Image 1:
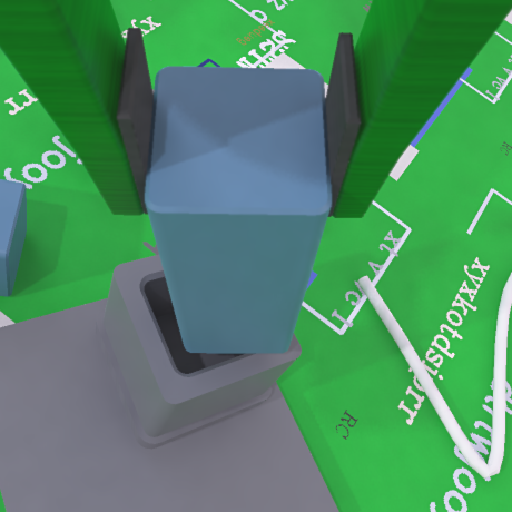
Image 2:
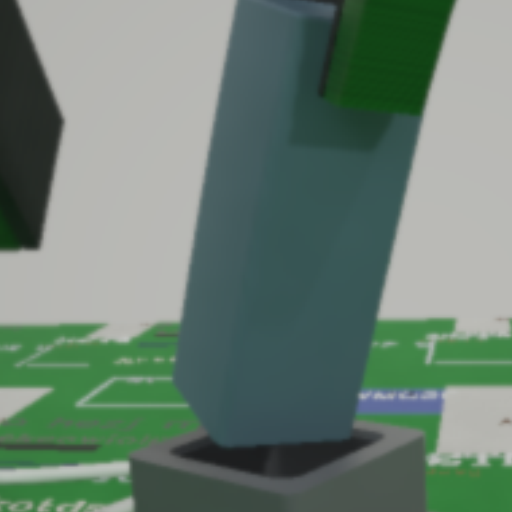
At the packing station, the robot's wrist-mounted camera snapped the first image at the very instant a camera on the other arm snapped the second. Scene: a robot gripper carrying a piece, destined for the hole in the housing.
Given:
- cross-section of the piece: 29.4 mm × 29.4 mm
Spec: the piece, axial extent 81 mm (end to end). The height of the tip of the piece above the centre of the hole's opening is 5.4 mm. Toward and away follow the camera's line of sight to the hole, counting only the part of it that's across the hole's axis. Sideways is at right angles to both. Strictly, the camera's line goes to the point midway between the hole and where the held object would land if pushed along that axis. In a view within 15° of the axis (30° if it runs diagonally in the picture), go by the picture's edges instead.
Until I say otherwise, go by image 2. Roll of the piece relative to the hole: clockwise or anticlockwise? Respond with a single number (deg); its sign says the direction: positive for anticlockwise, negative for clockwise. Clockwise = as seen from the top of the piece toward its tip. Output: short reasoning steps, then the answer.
Across its tip, its midline runs from [194, 413] to [319, 407]
Matched to the hole, that would run from [211, 427] to [302, 394]
So it's rolled about 25° clockwise
Answer: -25
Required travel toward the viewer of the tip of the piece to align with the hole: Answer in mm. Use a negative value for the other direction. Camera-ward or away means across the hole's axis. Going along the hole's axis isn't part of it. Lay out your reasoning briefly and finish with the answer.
Image 2: tip at [258, 410], hole at [277, 444]
Image 1: tip at [237, 304], hole at [209, 311]
Let g be the gap along the axis, d the offset away from image 2's camera, and s the offset to the right in image 2
s ≈ -3.3 mm
In image 2 it looks 7.0 mm out along the axis: 0.96 g + 0.29 d = 7.0
In image 1 it looks 6.1 mm across the axis (right is positive): 1.0 d + 0.02 s = 6.1
Solving: g = 5.4 mm, d = 6.2 mm
Answer: 6.2
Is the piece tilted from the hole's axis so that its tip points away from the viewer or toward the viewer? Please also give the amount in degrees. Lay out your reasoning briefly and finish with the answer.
If it were straight, the piece would be seen about 75° from end-on
It's seen about 64° from end-on
Its top leans 75 - 64 = 11° toward the viewer, so its tip points away from the viewer
Answer: Away, 11°
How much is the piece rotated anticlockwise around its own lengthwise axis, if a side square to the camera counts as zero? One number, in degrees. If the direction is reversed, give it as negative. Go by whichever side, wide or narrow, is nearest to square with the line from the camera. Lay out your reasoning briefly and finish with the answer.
Across its tip, its midline runs from [194, 413] to [319, 407]
Square to the camera, that would run from [191, 397] to [326, 422]
So it's rolled about 28° anticlockwise
Answer: 28
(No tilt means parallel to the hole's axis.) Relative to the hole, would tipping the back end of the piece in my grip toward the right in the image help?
No
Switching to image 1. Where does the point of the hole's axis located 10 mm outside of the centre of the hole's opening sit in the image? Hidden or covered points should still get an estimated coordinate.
[217, 295]
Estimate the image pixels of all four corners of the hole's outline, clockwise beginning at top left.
[141, 280], [232, 256], [275, 341], [181, 375]
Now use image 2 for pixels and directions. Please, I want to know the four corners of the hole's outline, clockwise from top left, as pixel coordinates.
[170, 451], [269, 415], [383, 435], [287, 478]
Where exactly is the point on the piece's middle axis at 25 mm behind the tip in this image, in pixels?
[280, 296]
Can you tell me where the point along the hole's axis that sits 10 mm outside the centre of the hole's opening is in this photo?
[274, 395]
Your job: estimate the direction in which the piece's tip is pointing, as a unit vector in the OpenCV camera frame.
[-0.22, 0.91, 0.34]
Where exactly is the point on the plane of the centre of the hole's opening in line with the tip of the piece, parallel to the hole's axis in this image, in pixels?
[260, 436]
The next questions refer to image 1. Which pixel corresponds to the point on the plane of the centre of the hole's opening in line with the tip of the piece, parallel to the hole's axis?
[232, 312]
